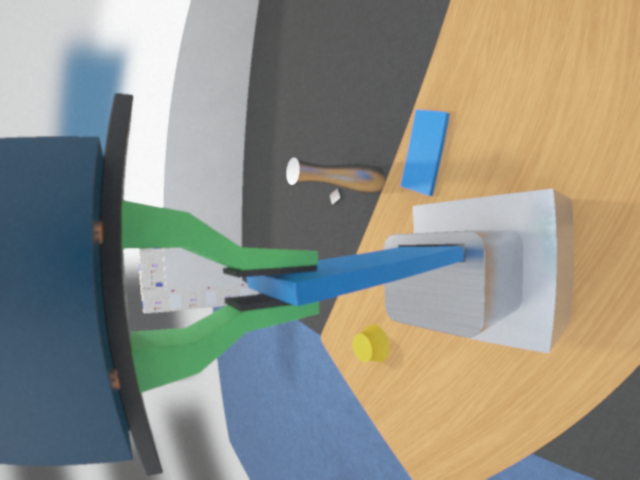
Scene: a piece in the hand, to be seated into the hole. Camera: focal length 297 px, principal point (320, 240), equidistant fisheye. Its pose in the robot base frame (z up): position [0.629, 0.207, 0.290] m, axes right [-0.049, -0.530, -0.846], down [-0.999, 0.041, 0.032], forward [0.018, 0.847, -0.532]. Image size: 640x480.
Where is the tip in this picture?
(428, 253)
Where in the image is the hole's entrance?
(428, 252)
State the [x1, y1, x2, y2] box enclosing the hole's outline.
[398, 244, 464, 262]
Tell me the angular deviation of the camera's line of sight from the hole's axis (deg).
37 degrees
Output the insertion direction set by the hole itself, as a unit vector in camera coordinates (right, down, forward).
[0.85, -0.03, 0.53]
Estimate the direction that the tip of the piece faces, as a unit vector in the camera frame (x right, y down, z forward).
[0.84, -0.10, 0.54]
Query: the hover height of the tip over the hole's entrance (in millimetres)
1.5 mm
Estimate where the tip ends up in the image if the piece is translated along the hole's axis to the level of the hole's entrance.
(430, 253)
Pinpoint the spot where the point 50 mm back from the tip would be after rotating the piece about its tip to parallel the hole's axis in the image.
(355, 260)
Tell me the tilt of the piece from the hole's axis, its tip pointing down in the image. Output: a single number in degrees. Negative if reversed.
-4
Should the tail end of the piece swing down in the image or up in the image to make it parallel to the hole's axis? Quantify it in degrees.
up, 4 degrees
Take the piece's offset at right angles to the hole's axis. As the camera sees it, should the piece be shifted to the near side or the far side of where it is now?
the far side
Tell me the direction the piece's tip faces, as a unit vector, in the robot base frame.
[0.07, 0.01, -1.00]
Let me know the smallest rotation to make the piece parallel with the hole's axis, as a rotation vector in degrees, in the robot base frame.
[0, 4, 0]
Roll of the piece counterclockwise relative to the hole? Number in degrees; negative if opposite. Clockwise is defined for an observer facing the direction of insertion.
0
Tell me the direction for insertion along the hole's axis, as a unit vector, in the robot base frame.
[0.00, 0.00, -1.00]
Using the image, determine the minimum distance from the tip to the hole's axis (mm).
1.1 mm
